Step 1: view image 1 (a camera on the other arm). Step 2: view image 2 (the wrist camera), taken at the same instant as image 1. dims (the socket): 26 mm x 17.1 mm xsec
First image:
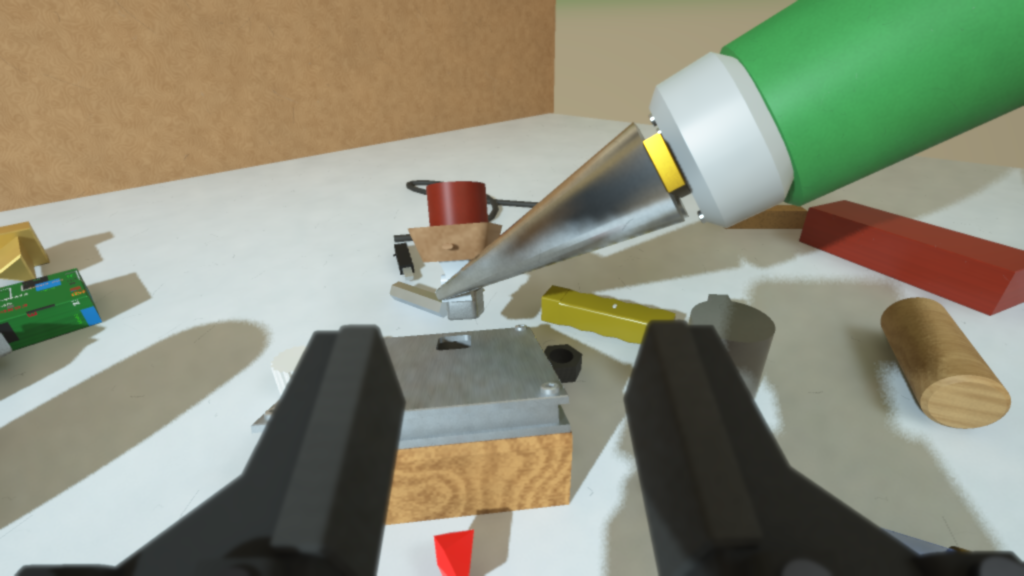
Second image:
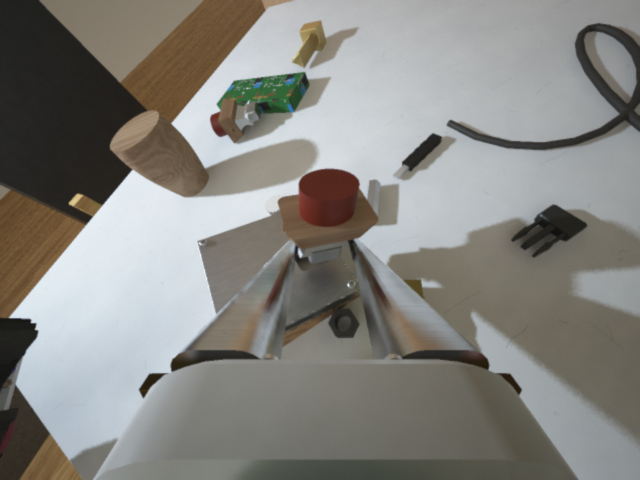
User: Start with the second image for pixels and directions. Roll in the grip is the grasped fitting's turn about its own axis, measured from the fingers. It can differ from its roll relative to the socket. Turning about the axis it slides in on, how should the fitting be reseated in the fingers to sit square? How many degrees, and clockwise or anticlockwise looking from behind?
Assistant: 17 degrees clockwise
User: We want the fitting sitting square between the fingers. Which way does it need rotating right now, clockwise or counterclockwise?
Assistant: It needs rotating clockwise, by 17°.
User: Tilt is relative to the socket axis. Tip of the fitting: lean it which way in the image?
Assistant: Right
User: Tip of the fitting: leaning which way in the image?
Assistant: Left
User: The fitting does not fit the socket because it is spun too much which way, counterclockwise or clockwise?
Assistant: clockwise
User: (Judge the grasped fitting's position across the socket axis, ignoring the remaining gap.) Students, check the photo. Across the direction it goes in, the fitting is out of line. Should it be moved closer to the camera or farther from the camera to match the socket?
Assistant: Farther
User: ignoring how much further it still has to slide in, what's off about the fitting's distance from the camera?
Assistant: it's too close
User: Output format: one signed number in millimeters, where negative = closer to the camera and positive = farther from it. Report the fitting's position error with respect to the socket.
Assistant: -3.7
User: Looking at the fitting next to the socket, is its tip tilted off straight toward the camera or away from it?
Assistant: Its tip is tilted off toward the camera.
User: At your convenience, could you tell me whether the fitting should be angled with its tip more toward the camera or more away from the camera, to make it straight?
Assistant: Away
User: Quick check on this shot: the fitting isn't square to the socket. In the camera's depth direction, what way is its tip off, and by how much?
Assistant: Toward the camera, 2°
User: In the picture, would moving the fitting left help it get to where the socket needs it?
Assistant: Yes
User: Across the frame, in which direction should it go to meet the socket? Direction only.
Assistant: left
